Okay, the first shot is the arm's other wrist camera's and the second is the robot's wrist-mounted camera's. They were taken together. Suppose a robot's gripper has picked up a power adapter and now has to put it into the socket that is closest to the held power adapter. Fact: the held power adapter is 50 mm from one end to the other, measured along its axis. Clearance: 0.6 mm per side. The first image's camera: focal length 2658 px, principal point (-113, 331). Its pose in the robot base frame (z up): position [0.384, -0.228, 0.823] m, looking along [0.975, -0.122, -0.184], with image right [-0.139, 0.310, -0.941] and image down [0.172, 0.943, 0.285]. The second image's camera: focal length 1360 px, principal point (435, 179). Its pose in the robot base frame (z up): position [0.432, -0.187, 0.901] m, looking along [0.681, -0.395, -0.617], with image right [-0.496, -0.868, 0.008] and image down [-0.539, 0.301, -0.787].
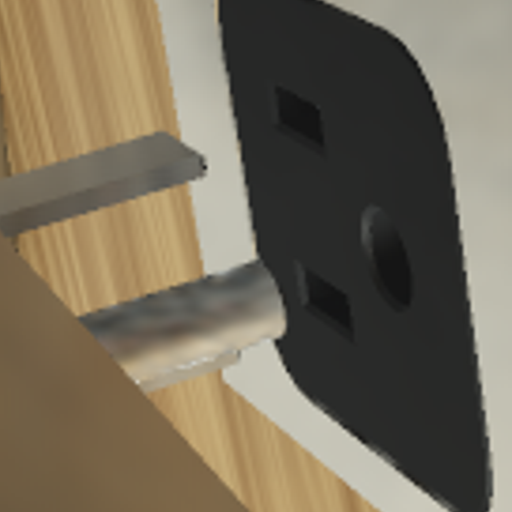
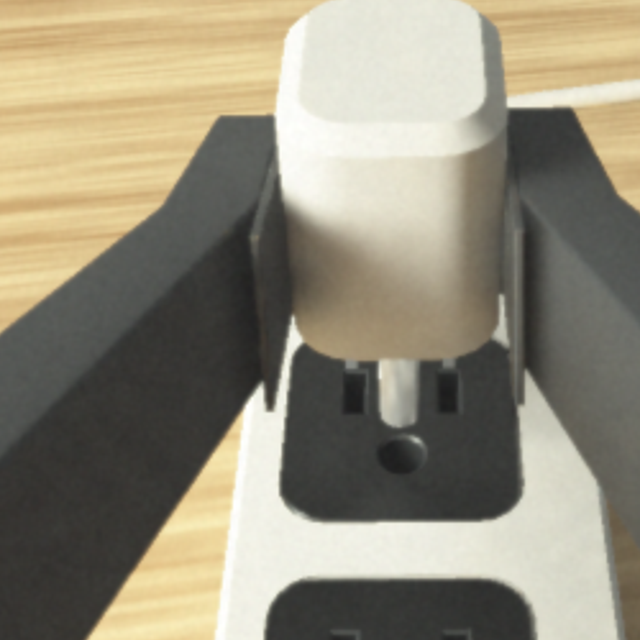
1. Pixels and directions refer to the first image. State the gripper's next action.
It's lined up and straight, so push it straight in.
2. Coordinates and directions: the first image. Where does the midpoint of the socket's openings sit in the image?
(344, 232)
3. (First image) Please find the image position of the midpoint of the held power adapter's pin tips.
(237, 268)
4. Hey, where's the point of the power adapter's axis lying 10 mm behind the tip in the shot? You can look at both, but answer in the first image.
(86, 315)
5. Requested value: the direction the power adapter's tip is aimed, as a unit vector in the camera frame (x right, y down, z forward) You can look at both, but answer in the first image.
[0.94, -0.29, 0.18]
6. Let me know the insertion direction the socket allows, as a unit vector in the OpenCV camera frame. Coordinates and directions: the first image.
[0.94, -0.28, 0.18]
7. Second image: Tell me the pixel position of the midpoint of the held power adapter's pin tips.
(400, 381)
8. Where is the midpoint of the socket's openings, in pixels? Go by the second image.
(402, 419)
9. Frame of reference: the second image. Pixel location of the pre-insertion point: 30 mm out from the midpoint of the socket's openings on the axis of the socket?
(400, 248)
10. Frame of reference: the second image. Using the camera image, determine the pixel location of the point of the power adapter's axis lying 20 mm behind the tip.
(397, 265)
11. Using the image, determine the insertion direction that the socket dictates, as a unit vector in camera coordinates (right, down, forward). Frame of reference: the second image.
[-0.01, 0.79, 0.62]
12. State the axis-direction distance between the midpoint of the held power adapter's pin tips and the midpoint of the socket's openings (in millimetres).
7.3
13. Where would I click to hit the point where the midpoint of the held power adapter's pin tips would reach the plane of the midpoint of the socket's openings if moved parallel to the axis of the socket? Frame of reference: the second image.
(400, 419)
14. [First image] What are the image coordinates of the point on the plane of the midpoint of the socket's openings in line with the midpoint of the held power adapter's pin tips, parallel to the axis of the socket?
(344, 235)
